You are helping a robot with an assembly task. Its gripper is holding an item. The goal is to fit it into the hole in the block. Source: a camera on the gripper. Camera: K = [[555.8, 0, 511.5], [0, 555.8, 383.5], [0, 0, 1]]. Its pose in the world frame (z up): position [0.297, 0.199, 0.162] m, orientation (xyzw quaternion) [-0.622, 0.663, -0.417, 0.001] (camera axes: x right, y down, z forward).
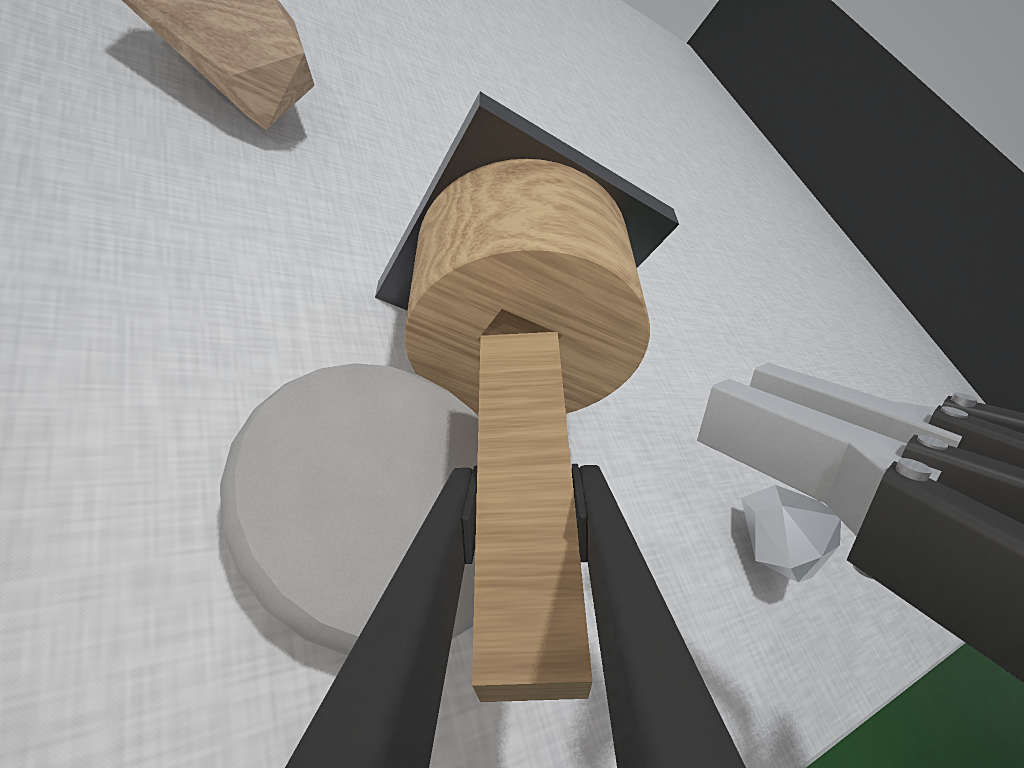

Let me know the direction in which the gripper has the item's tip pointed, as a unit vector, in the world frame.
[0.97, -0.24, 0.00]
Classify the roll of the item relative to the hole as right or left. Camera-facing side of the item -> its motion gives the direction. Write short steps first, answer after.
Across its tip, its midline runs from (483, 354) to (557, 350)
Matched to the hole, that would run from (487, 339) to (550, 364)
So it's rolled about 34° left
=> Left
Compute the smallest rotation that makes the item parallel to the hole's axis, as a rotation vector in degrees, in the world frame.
[0, 0, 0]
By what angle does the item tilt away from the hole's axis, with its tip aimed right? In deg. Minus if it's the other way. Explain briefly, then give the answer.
Tip at (520, 352)
50 mm back along its center line: (525, 496)
If it were straight, that would be at (525, 496)
The difference has a component of 0.0 px right
At about 3.94 px/mm, that's 0.0 / 3.94 = 0.0 mm
Its rear end leans asin(0.0 / 50) = 0° that way
=> 0
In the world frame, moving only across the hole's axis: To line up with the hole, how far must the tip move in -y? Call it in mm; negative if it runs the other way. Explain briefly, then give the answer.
Move right ≈ 0.0 mm, along [-0.20, -0.81, 0.55]
Move away from the camera ≈ 4.8 mm, along [-0.13, -0.53, -0.84]
y: 0.0 × -0.81 + 4.8 × -0.53 = -2.5 mm
=> 2.5
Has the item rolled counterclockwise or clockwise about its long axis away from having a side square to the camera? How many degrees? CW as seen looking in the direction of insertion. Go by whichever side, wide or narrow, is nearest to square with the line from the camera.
1° counterclockwise
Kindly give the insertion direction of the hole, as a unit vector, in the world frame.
[0.97, -0.24, 0.00]
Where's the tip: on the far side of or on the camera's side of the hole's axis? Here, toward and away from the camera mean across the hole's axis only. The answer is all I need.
Camera's side
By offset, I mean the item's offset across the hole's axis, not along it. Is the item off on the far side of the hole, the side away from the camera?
No
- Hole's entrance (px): (519, 337)
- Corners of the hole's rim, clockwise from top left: (501, 308), (563, 335), (535, 364), (476, 340)
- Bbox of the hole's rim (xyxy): [476, 308, 563, 364]
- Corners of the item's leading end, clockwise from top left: (480, 335), (557, 331), (557, 367), (485, 371)
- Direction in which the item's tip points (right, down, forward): [-0.02, -0.77, 0.64]
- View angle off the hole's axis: 46°
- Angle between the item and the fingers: 35°
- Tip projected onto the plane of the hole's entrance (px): (519, 327)
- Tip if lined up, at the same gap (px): (520, 362)
